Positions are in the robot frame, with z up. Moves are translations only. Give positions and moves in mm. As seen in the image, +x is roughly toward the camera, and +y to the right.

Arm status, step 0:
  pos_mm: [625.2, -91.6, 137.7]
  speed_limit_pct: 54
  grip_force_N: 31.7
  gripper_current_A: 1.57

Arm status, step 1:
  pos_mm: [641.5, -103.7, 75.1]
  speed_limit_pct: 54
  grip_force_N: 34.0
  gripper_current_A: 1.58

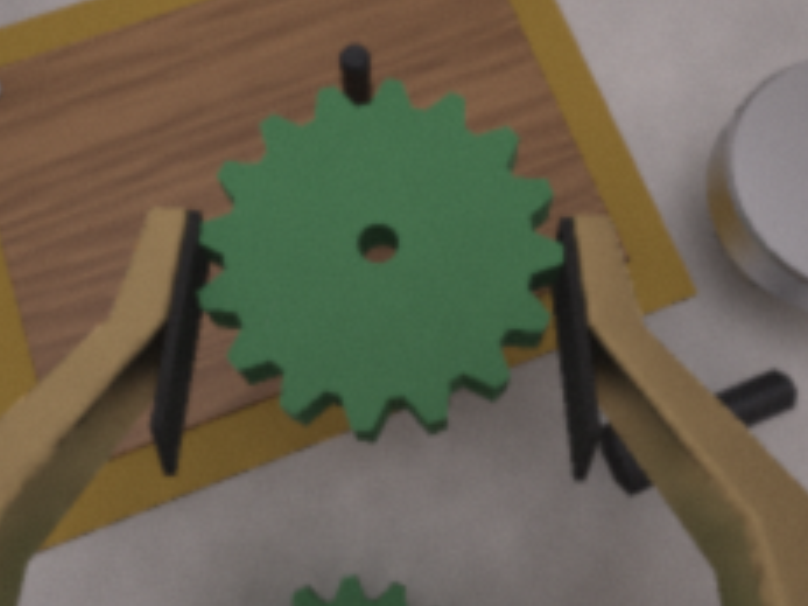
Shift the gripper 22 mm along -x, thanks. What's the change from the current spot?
[-22.0, 0.0, 0.0]

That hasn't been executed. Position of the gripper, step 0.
[625.2, -91.6, 137.7]

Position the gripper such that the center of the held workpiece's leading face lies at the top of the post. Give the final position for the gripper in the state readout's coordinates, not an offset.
[605.2, -110.4, 65.2]
